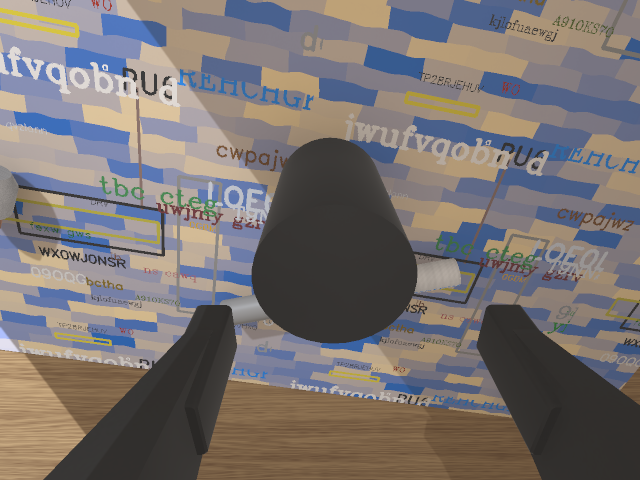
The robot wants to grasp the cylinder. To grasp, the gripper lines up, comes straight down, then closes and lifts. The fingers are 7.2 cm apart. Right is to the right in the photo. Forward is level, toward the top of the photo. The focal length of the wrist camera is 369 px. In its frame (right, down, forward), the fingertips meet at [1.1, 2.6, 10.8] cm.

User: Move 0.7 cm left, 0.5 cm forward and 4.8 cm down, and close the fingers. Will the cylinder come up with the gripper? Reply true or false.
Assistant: true

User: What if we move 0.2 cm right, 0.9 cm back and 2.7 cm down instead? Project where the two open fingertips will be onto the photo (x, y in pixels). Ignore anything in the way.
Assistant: [258, 295] and [453, 295]

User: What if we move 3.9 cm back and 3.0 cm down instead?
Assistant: [260, 350] and [433, 349]
